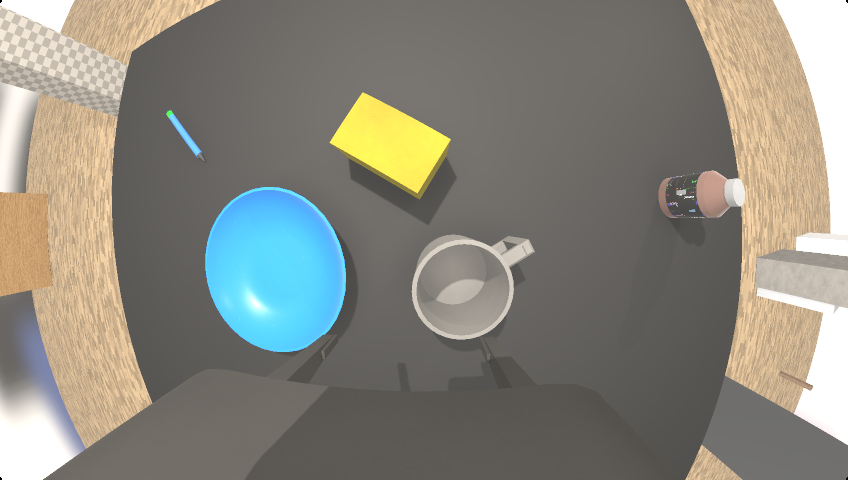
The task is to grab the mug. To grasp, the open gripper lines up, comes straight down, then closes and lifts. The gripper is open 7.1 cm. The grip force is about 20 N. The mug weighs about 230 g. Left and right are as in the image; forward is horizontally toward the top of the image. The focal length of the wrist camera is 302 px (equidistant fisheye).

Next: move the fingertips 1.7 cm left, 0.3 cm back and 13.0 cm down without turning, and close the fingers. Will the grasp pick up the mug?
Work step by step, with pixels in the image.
Open fingertips: (360, 289) and (437, 290)
Their height above the table: 4.9 cm
Way in: clear.
The fingers overlap it by 4.8 cm from their tips.
Width at the pads: 0.4 cm
Once gripped, the pads press on it head-on.
Weight: about 230 g
Center of mass: (462, 274), 4.3 cm horizontally from the middle of where it's gripped
The pads can hold that.
Answer: Yes.

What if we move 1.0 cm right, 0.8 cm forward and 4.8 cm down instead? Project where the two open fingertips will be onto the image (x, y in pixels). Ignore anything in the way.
(372, 300) and (482, 300)

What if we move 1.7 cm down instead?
(346, 327) and (473, 328)

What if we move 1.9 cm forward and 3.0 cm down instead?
(350, 289) and (471, 290)

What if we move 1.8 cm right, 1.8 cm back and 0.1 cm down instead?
(375, 371) and (510, 369)

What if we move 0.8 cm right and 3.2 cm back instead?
(357, 392) and (490, 393)

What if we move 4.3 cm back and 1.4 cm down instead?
(350, 394) and (470, 396)

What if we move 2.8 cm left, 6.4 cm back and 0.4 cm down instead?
(306, 426) and (422, 436)
